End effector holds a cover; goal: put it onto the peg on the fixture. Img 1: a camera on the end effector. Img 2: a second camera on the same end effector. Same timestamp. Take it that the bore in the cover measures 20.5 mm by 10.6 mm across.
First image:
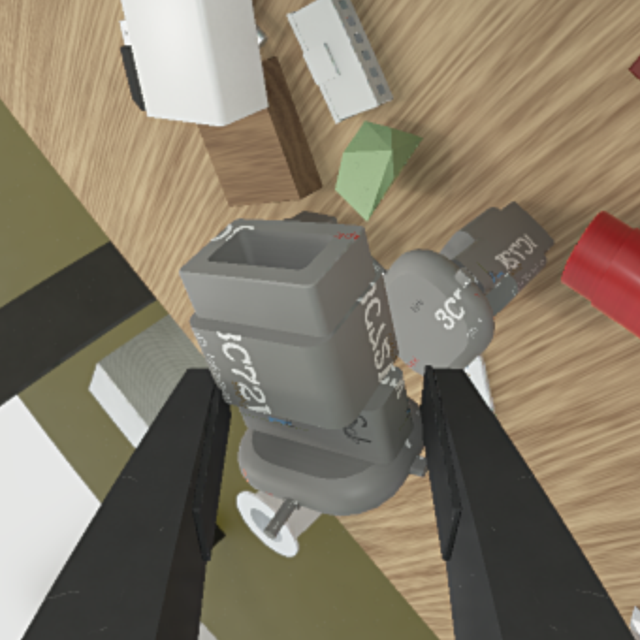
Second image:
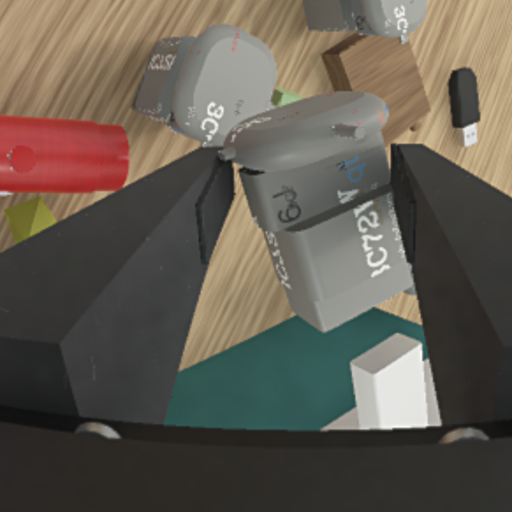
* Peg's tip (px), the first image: (205, 110)
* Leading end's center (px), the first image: (268, 247)
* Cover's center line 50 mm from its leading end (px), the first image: (334, 449)
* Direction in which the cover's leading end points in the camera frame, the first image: [-0.23, -0.71, -0.67]
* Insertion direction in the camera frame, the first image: [-0.11, -0.73, -0.68]
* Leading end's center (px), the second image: (352, 298)
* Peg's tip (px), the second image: (386, 352)
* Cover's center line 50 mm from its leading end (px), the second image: (302, 117)
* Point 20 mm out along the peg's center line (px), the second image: (379, 293)
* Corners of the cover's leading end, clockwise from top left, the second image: (290, 310), (376, 268), (415, 285), (323, 334)
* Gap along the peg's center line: 23 mm
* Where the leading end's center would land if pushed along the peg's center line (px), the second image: (361, 369)
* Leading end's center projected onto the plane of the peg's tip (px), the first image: (245, 117)
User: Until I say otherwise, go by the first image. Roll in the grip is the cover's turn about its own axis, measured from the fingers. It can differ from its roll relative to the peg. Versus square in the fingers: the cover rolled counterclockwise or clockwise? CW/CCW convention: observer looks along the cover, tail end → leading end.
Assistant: Counterclockwise
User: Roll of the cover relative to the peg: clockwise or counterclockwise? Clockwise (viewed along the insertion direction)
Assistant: Clockwise
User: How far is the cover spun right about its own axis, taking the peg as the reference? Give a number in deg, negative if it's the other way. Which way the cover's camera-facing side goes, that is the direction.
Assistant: +11
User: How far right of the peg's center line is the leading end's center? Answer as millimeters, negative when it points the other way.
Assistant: +6
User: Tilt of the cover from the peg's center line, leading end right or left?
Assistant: Left
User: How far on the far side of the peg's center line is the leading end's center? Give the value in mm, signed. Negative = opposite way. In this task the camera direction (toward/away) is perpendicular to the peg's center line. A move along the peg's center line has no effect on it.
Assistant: -8
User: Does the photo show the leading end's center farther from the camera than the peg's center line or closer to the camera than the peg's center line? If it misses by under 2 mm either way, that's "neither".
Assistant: Closer
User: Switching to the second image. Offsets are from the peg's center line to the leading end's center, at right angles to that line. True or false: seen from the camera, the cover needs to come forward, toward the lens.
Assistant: False
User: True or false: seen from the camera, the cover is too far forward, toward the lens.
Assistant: True
